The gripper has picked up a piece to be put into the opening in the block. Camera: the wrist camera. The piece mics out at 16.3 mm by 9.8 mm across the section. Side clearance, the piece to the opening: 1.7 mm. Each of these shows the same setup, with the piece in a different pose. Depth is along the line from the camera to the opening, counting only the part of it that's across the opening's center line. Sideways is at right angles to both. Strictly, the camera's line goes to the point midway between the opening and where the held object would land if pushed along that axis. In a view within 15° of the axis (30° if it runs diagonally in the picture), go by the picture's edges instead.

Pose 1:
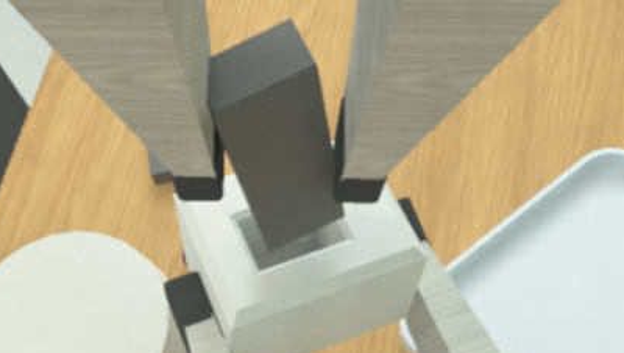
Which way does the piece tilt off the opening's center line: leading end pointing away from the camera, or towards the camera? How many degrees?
6 deg away

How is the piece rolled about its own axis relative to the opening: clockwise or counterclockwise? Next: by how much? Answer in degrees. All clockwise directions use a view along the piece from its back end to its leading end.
0 deg

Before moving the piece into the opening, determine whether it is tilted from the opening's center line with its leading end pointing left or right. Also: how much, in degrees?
10 deg right

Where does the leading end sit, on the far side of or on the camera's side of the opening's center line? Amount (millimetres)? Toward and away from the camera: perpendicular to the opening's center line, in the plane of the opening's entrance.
1.6 mm to the camera's side

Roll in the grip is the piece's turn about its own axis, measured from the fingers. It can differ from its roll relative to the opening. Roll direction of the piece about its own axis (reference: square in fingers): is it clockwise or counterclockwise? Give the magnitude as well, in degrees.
24 deg counterclockwise

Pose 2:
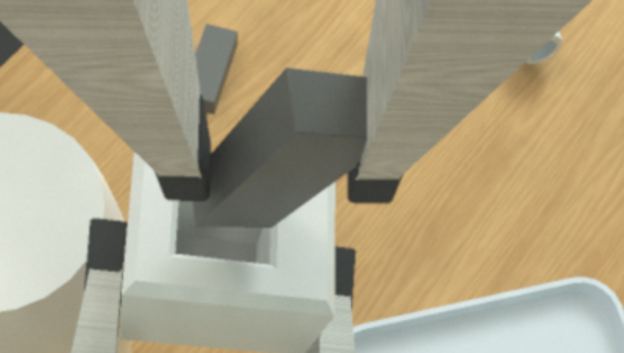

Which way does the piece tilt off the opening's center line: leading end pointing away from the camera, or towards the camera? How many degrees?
4 deg away

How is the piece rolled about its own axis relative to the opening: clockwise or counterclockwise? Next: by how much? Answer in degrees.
12 deg counterclockwise

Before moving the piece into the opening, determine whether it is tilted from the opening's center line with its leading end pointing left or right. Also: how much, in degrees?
15 deg left

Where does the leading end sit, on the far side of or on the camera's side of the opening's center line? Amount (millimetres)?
1.6 mm to the far side

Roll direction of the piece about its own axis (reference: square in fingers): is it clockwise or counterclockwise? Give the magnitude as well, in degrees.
9 deg counterclockwise

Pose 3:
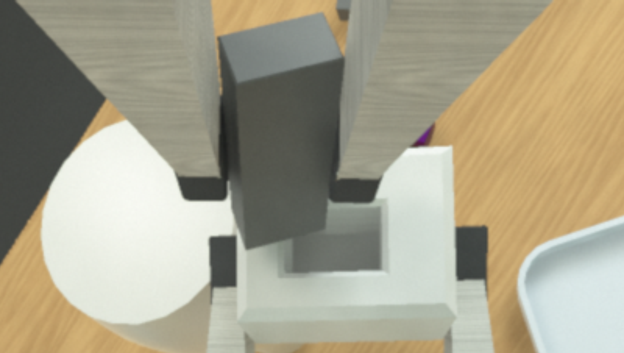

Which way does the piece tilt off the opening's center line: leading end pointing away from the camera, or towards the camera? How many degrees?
14 deg towards

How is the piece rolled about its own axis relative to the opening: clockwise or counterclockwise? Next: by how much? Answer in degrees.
18 deg counterclockwise

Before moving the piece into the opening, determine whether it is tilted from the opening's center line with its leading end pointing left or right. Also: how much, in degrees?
10 deg left

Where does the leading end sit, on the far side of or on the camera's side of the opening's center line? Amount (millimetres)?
5.4 mm to the far side

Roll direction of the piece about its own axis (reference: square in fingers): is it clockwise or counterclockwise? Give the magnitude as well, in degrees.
18 deg counterclockwise

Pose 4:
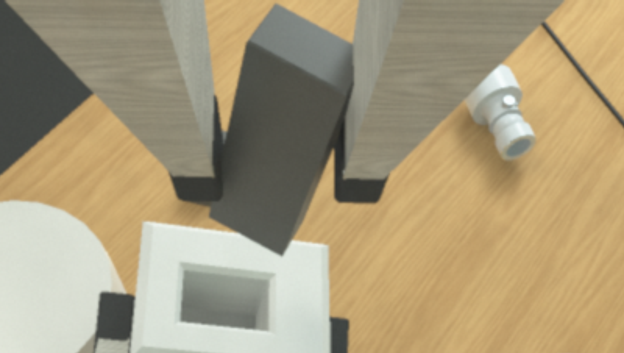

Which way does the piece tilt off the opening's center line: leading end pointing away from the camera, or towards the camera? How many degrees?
0 deg

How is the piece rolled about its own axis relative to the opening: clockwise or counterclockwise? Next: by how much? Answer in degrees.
25 deg clockwise

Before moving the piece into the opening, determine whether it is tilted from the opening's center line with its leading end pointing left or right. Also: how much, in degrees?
0 deg

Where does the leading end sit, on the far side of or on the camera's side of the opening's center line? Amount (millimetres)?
5.8 mm to the far side

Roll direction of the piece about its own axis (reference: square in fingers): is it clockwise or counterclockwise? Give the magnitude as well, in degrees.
25 deg clockwise

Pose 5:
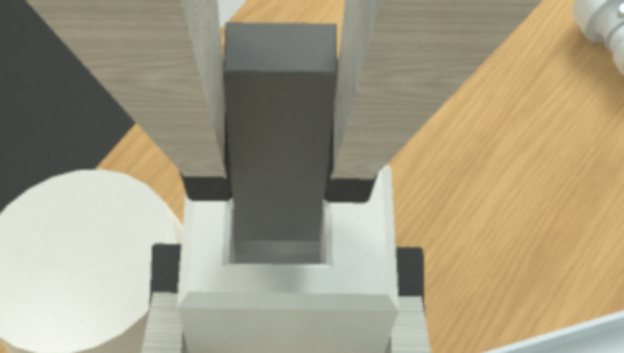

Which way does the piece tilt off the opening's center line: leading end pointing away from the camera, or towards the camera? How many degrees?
0 deg

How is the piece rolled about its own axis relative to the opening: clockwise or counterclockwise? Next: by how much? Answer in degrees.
0 deg

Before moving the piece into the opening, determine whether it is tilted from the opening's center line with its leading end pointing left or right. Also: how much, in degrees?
0 deg

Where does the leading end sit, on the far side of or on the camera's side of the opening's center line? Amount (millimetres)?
0.0 mm

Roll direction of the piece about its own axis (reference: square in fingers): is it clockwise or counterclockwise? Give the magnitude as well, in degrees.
0 deg

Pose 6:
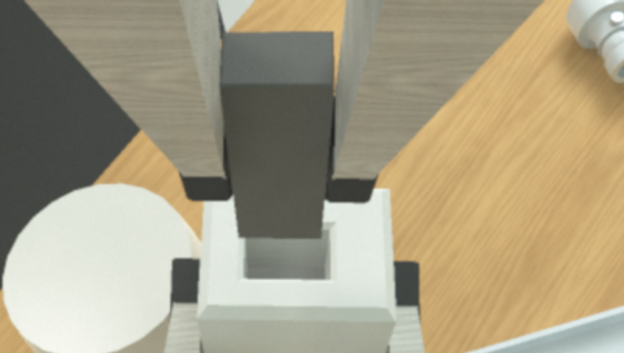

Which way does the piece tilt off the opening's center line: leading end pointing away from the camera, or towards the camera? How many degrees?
3 deg away

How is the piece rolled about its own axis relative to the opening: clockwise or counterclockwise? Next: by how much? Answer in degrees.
0 deg

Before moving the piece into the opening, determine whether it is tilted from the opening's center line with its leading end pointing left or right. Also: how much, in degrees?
1 deg right

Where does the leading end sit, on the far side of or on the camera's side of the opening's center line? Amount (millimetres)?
4.3 mm to the camera's side

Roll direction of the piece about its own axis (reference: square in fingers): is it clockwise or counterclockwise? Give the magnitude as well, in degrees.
0 deg

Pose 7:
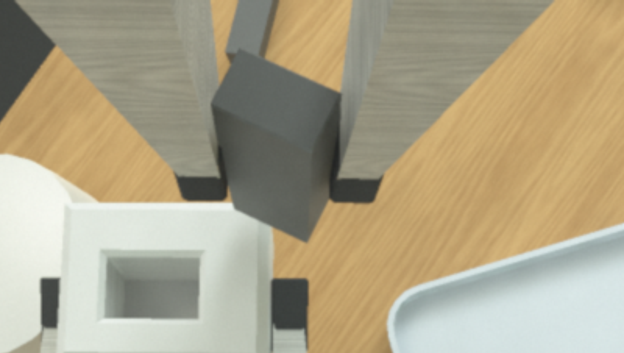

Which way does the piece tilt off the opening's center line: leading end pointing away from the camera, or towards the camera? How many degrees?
1 deg away

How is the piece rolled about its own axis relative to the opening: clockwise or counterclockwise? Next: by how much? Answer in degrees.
26 deg clockwise

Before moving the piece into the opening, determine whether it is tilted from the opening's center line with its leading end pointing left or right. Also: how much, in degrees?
1 deg right

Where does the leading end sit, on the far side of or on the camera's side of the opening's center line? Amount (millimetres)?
5.7 mm to the far side

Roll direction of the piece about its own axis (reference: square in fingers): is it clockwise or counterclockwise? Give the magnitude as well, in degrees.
25 deg clockwise

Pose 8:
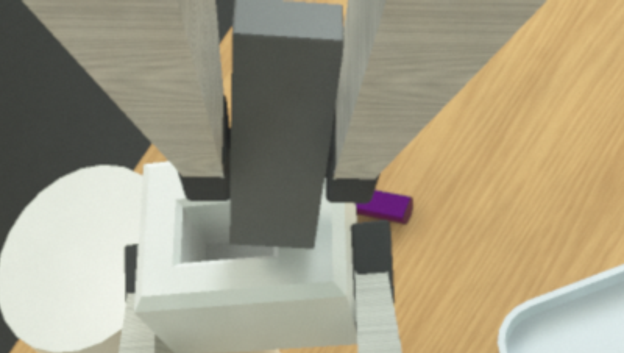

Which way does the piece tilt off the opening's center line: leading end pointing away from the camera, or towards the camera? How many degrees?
9 deg towards

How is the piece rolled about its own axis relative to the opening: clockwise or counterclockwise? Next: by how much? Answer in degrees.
0 deg

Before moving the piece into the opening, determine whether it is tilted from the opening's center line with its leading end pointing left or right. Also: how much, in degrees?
20 deg left

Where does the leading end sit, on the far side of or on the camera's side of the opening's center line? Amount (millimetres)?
7.2 mm to the camera's side

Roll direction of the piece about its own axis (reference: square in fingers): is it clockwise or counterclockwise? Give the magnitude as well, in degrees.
1 deg clockwise
